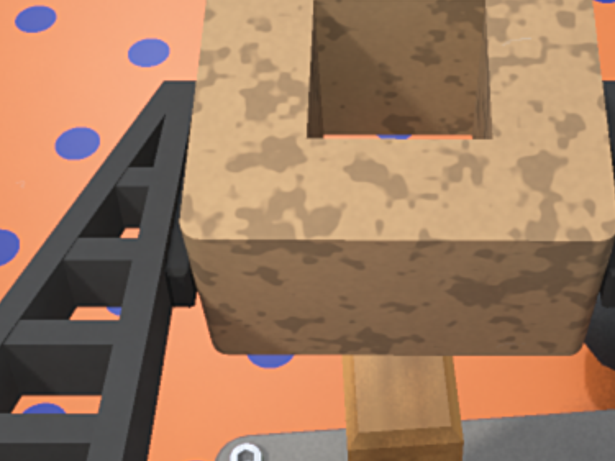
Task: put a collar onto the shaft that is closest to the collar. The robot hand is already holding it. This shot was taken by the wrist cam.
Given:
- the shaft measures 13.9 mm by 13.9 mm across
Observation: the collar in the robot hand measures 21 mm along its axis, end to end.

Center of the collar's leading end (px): (397, 198)
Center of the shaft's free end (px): (401, 388)

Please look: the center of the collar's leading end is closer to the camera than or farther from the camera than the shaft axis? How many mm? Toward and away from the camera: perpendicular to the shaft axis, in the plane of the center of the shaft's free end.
Farther, 0.2 mm

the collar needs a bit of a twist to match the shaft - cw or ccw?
ccw
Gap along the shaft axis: 35.9 mm
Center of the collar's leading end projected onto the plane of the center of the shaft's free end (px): (397, 387)
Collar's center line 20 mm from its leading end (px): (399, 74)
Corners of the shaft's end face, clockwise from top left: (353, 353), (441, 347), (451, 426), (358, 432)

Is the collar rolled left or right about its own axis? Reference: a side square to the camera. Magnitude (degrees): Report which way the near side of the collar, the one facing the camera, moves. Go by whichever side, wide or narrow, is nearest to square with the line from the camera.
Right, 0.6°

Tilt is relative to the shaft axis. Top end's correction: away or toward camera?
away

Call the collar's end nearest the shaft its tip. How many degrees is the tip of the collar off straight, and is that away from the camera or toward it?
7.6°, away from the camera
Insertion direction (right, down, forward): [0.00, 0.67, 0.74]

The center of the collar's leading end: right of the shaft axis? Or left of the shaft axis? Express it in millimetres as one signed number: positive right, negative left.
-0.5
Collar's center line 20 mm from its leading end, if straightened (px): (398, 52)
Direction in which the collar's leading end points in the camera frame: [-0.01, 0.57, 0.82]
